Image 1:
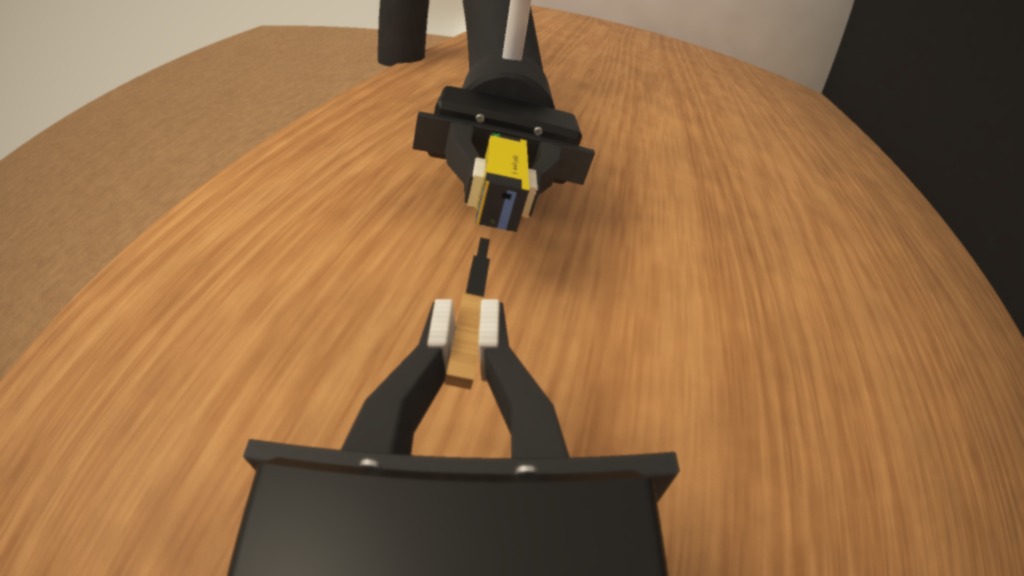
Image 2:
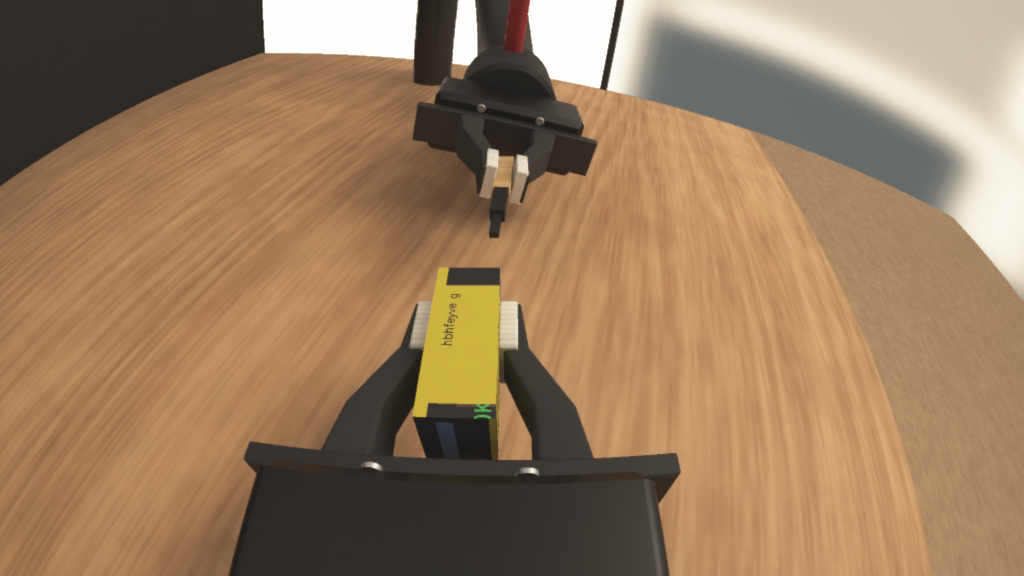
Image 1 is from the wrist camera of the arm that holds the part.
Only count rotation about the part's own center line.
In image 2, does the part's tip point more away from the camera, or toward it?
Toward
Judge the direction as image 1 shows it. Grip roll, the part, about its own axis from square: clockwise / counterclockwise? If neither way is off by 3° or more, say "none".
Clockwise
